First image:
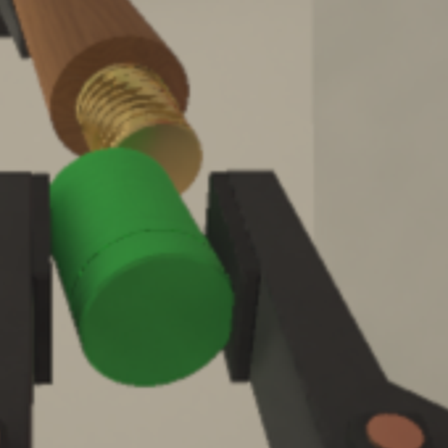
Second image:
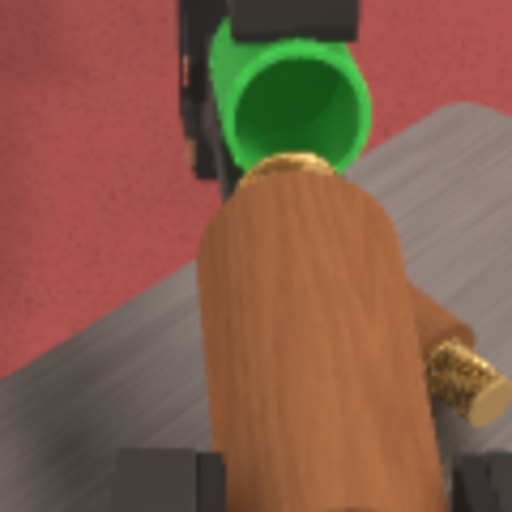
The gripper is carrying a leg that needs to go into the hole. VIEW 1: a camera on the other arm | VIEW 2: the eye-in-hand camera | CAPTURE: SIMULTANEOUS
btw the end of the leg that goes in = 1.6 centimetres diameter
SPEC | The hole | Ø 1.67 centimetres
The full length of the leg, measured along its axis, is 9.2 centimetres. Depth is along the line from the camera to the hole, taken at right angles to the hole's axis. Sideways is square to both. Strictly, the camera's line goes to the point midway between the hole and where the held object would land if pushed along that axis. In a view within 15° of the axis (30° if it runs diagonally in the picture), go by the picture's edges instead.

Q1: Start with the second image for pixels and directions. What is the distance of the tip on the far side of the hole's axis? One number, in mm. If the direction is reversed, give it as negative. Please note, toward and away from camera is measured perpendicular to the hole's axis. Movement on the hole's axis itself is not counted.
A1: 8
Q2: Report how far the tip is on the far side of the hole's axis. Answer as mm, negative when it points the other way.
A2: 8
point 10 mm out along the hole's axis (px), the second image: [306, 145]
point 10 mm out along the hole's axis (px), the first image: [93, 174]
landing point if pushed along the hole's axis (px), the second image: [284, 187]
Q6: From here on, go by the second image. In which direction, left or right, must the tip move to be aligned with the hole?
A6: right
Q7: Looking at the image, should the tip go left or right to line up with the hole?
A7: right
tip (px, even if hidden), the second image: [290, 209]
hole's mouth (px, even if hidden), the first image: [107, 207]
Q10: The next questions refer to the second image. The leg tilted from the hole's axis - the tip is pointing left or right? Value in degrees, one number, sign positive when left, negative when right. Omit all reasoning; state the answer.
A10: -3
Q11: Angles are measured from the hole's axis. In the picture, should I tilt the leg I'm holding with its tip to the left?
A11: Yes
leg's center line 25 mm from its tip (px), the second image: [301, 283]
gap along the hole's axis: 8 mm
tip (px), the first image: [154, 166]
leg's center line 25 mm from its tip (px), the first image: [114, 91]
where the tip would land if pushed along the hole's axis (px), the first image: [169, 192]
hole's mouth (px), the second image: [297, 120]
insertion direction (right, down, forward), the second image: [-0.06, -0.51, 0.86]
